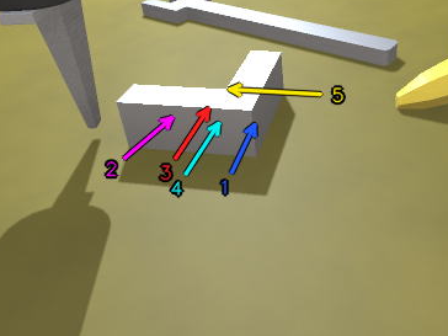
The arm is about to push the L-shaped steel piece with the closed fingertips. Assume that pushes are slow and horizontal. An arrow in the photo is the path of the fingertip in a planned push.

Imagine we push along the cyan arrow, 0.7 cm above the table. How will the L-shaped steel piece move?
It slides along with almost no turn.
